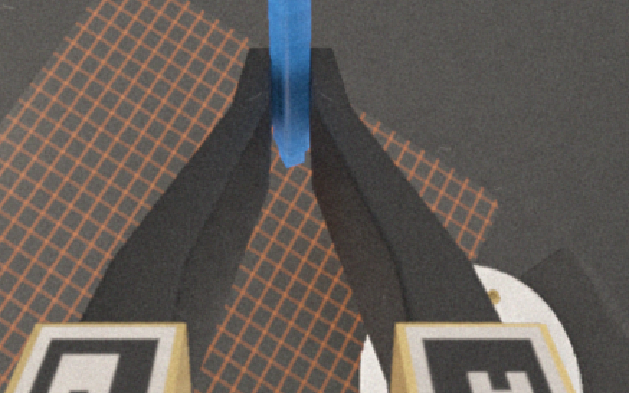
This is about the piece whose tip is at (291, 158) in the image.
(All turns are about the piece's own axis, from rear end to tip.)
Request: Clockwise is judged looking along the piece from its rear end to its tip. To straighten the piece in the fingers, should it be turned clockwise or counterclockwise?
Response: clockwise
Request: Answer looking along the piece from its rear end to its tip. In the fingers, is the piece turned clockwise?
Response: no
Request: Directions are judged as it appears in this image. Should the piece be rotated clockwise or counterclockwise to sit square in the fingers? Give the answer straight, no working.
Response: clockwise
